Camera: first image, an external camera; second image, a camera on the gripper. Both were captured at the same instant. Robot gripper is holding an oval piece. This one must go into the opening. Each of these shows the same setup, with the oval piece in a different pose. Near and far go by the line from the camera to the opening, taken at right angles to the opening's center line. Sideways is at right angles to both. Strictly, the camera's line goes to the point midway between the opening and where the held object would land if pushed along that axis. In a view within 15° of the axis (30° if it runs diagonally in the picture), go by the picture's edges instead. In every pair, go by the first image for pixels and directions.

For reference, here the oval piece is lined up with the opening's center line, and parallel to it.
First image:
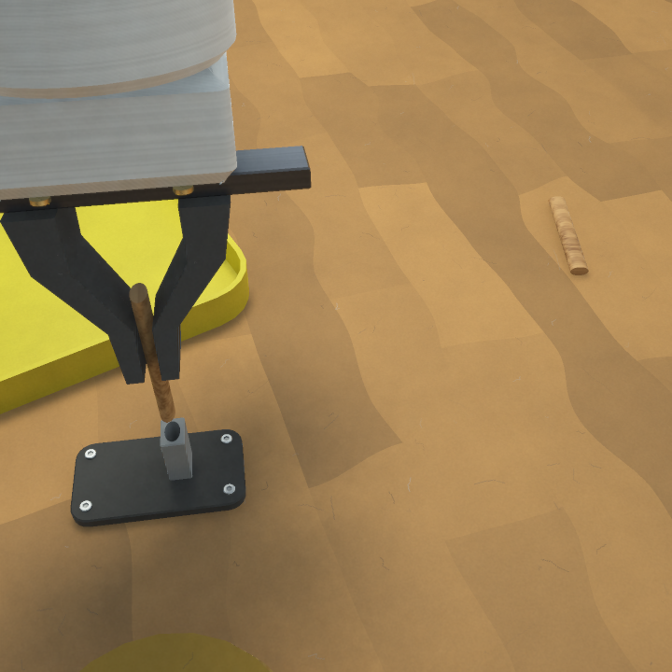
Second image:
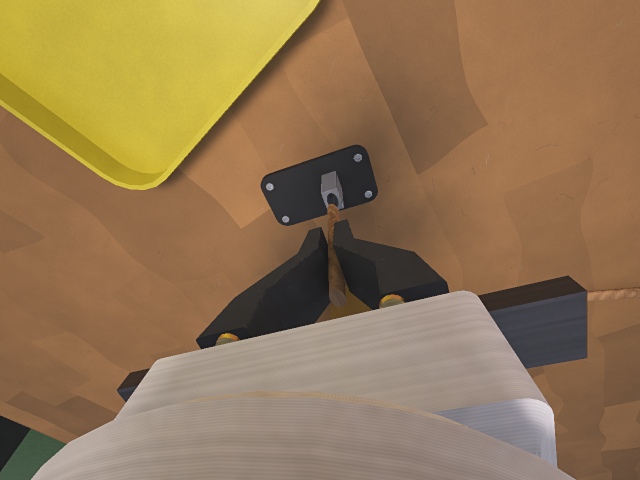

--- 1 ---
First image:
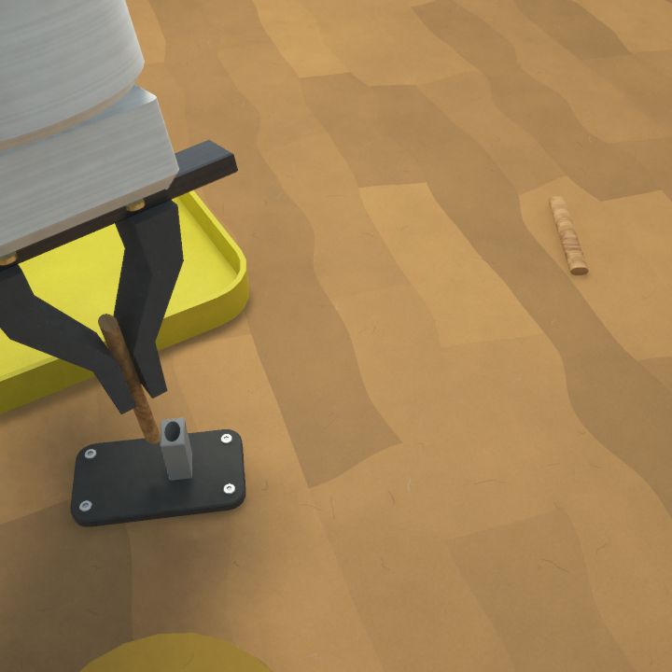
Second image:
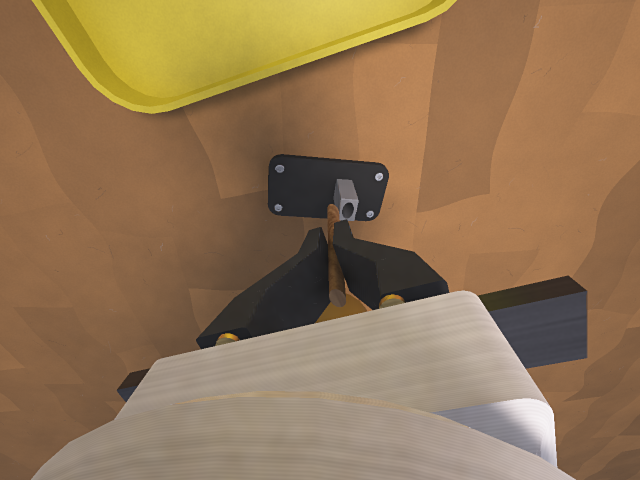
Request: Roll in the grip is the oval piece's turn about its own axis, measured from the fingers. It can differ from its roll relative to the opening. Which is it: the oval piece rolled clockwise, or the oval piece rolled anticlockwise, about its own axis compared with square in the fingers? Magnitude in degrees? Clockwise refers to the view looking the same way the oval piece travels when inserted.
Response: 0 degrees
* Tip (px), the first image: (152, 435)
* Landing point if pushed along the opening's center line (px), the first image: (152, 435)
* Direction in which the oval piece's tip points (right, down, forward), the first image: [0.06, 0.69, 0.72]
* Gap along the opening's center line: 0.4 mm

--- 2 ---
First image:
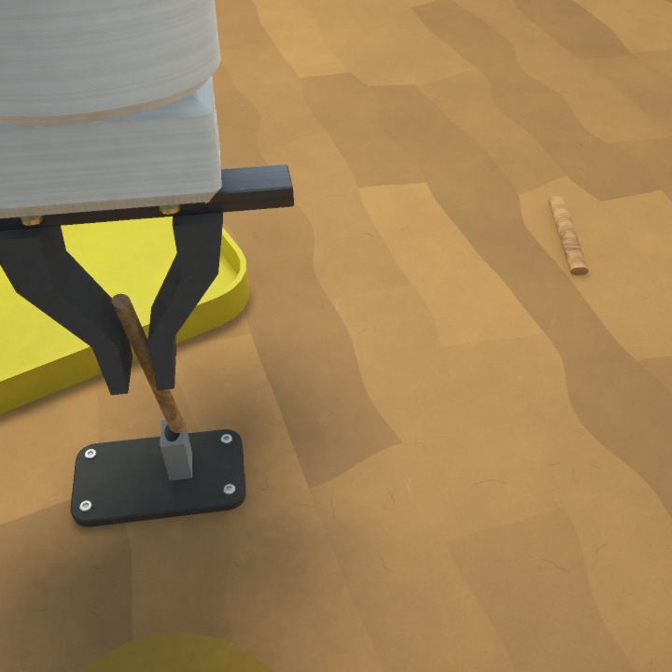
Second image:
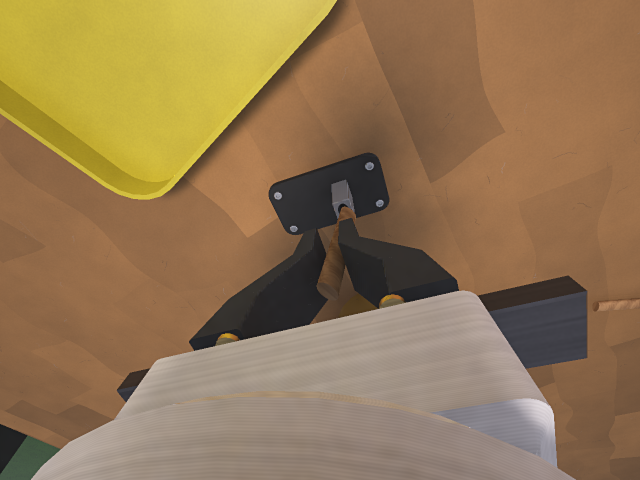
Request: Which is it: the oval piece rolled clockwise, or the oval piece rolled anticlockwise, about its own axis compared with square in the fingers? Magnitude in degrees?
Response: 27 degrees anticlockwise
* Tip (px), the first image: (176, 425)
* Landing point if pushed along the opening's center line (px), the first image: (178, 430)
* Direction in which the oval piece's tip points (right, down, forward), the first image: [0.17, 0.75, 0.64]
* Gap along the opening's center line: 3.1 mm

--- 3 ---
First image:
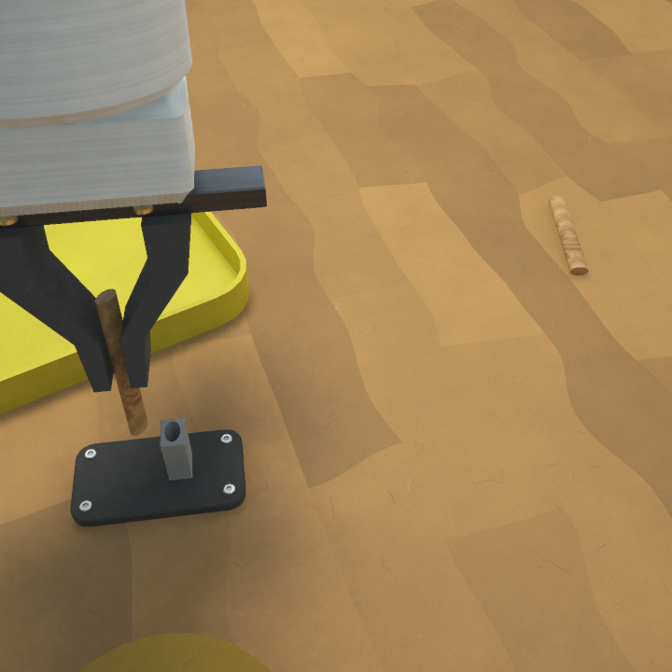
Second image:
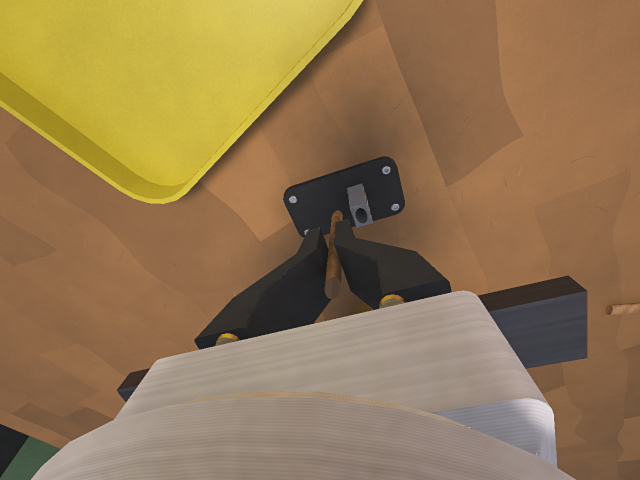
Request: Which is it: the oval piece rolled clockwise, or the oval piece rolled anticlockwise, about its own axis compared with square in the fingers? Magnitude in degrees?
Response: 26 degrees clockwise
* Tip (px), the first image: (139, 427)
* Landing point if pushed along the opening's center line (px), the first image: (139, 428)
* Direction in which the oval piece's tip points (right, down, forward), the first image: [0.03, 0.79, 0.61]
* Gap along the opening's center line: 0.7 mm

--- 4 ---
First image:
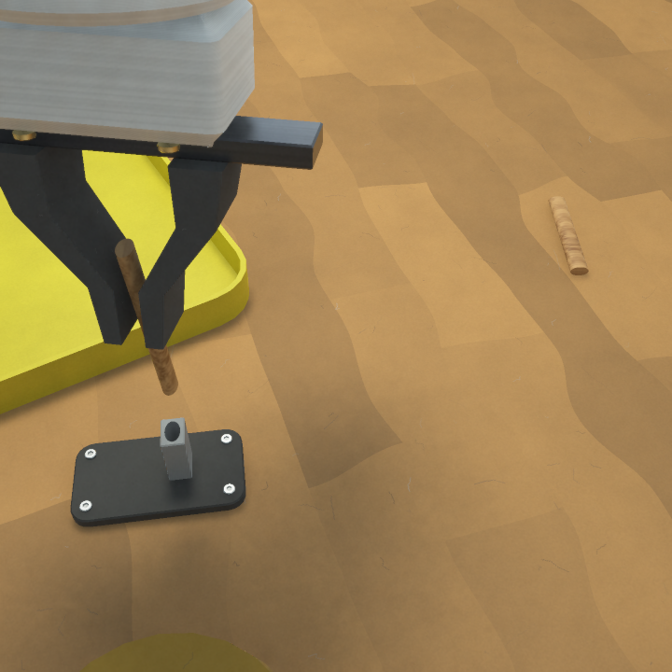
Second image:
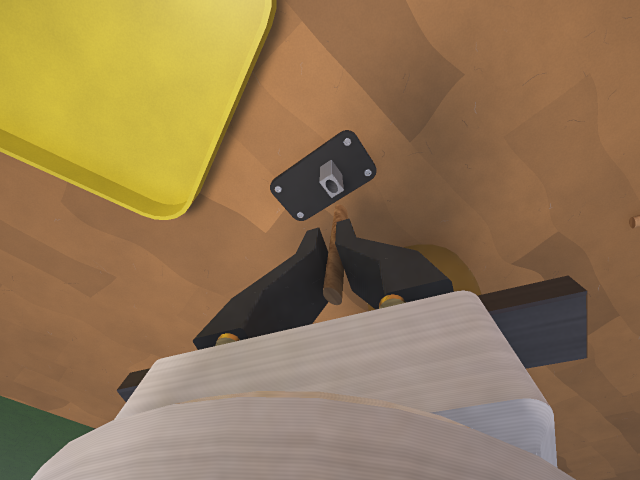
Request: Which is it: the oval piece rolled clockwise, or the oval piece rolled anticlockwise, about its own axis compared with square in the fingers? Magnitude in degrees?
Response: 13 degrees anticlockwise
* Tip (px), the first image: (170, 385)
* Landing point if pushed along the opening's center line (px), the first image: (181, 435)
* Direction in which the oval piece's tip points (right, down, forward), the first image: [0.08, 0.72, 0.69]
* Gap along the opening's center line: 26.0 mm
